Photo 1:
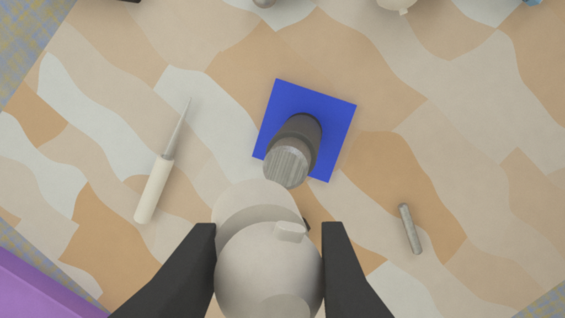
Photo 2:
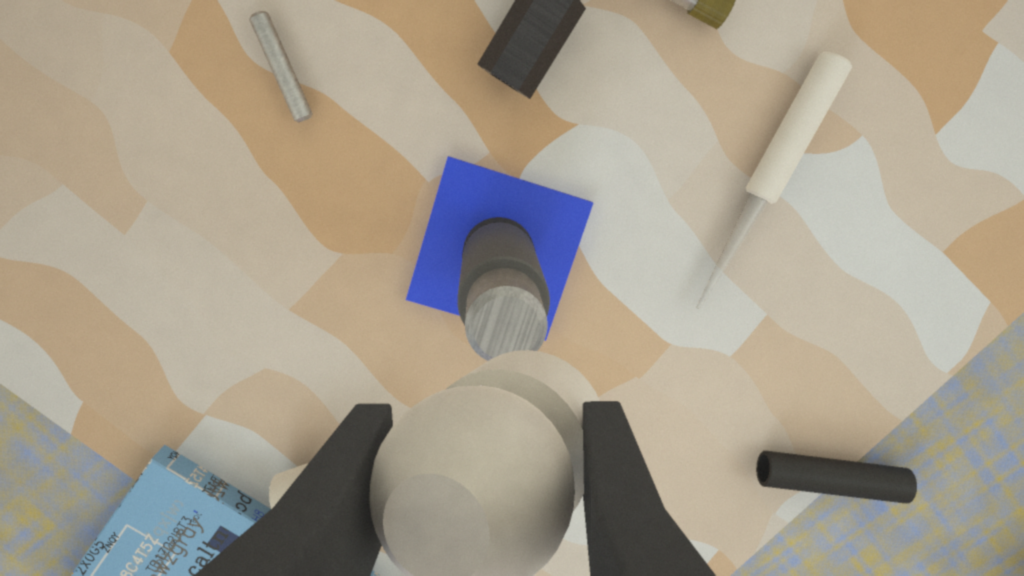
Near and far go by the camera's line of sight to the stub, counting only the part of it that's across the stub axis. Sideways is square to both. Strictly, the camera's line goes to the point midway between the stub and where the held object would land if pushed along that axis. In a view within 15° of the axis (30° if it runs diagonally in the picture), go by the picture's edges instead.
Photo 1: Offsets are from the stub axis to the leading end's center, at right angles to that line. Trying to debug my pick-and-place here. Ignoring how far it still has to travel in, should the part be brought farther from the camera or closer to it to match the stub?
Closer
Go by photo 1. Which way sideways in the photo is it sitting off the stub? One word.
left
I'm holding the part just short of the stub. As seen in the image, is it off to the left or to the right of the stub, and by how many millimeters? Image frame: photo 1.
To the left, 2 mm
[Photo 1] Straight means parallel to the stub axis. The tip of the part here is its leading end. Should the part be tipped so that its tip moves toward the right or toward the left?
Its tip should move toward the right.
